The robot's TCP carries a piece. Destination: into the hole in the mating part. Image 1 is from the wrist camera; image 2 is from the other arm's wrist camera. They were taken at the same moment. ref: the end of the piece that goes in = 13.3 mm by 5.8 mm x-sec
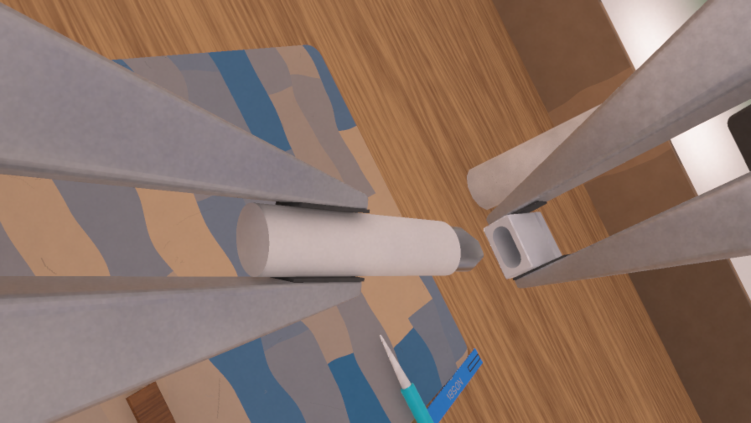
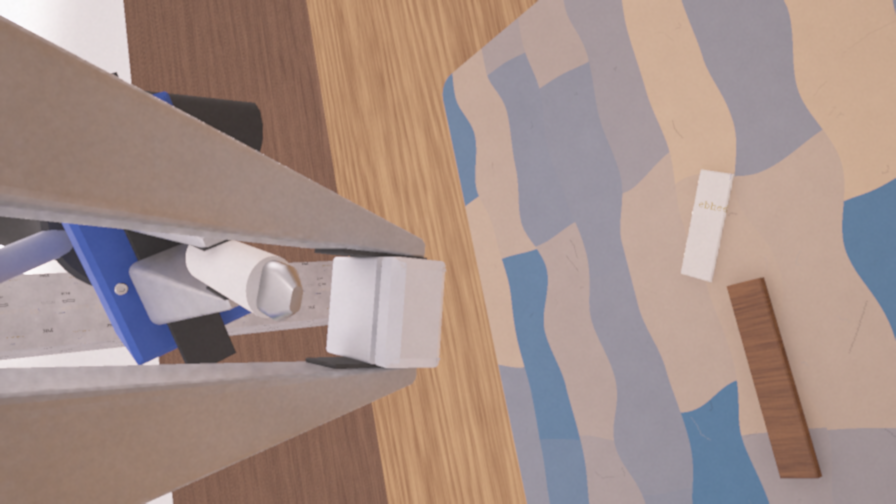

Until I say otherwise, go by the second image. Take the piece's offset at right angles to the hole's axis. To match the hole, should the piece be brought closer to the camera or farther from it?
Farther
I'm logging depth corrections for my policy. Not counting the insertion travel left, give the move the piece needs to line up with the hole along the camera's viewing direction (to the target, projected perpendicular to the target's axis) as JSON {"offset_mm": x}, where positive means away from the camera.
{"offset_mm": 3.2}
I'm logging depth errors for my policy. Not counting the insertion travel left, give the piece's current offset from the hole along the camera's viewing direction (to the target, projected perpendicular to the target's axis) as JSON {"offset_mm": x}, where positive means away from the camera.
{"offset_mm": -3.2}
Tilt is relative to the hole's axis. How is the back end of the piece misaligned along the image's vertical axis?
Tilted up
